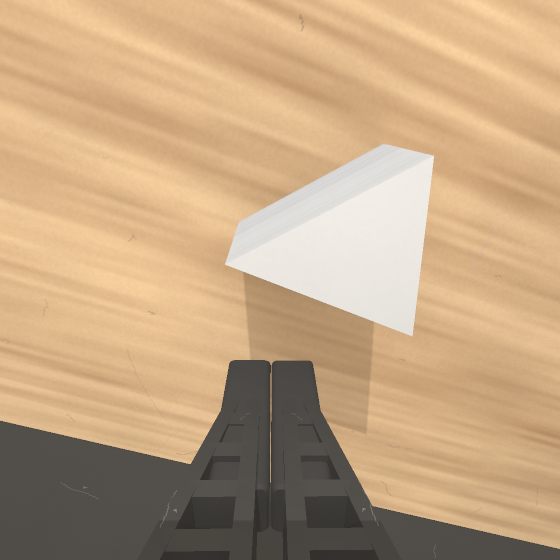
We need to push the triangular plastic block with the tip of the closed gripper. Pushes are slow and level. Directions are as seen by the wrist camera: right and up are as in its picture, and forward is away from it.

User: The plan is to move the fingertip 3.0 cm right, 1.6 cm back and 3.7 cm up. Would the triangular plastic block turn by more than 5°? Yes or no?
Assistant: Yes

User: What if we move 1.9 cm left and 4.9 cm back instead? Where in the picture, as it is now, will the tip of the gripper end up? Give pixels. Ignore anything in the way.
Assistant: [82, 498]
